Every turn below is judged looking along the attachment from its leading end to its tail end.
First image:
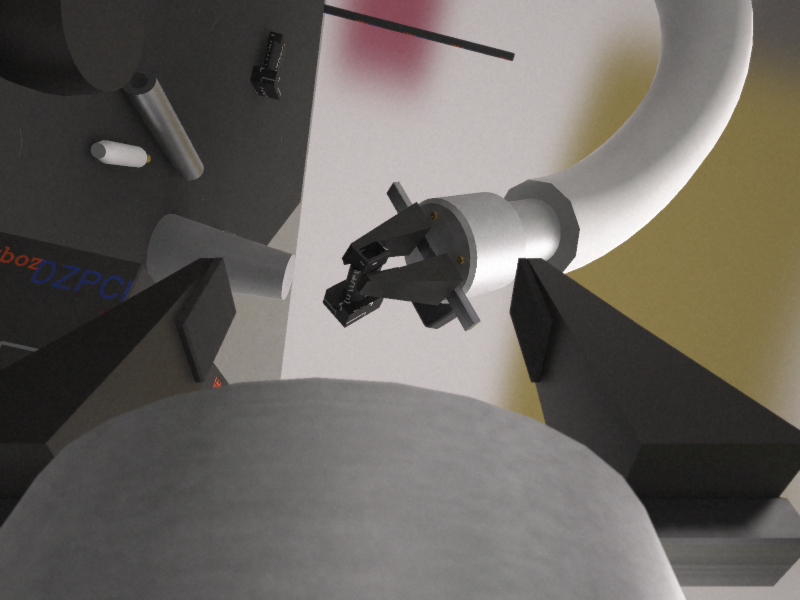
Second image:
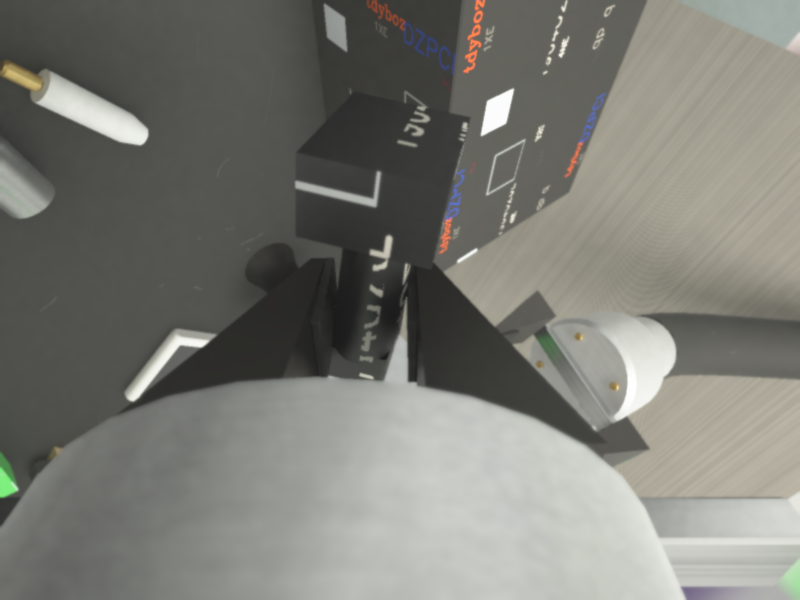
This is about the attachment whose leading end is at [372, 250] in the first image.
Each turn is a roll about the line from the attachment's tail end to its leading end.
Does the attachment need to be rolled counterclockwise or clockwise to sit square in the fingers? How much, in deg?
Clockwise, 12 deg

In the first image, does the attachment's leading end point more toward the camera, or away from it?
Toward

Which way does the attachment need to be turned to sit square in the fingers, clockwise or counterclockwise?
Clockwise

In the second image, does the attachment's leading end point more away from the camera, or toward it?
Away
